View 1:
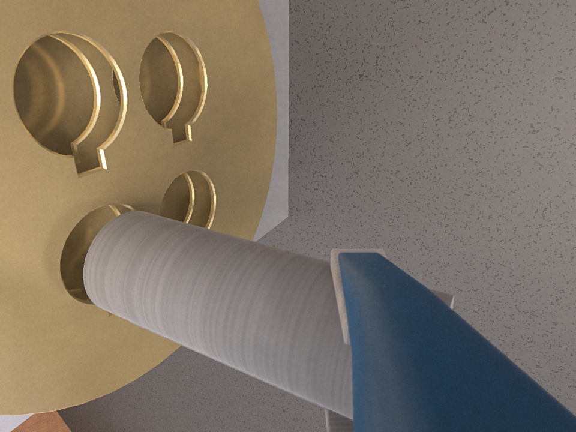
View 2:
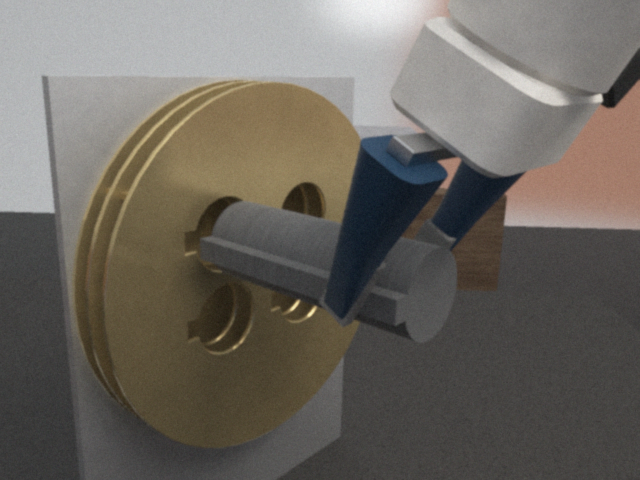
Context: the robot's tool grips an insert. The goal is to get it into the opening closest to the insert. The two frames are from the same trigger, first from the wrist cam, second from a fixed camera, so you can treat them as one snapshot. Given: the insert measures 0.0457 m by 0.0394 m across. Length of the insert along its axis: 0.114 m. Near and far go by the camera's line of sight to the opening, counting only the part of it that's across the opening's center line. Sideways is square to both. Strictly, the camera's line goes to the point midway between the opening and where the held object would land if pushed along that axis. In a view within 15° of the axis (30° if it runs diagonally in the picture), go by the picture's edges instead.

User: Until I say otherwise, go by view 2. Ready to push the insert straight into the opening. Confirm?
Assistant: Yes. It's lined up and straight, so push it straight in.
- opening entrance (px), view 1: (109, 253)
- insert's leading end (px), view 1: (129, 260)
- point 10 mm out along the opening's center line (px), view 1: (127, 260)
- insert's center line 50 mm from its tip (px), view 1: (236, 298)
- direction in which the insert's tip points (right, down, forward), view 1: [-0.88, -0.20, 0.43]
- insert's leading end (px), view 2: (240, 238)
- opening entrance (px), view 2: (226, 234)
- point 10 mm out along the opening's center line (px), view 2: (238, 238)
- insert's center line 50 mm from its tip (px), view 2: (312, 259)
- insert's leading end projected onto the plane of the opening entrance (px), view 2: (226, 234)
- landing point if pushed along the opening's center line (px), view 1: (109, 253)
